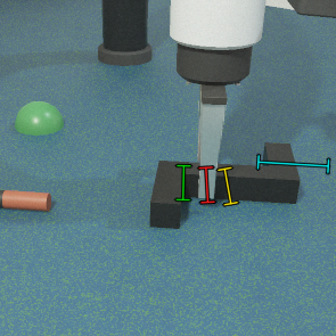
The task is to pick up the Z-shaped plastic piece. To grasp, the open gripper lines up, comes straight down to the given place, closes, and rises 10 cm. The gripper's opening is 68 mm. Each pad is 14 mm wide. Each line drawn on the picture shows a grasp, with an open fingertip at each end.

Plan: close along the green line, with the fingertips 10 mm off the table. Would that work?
No
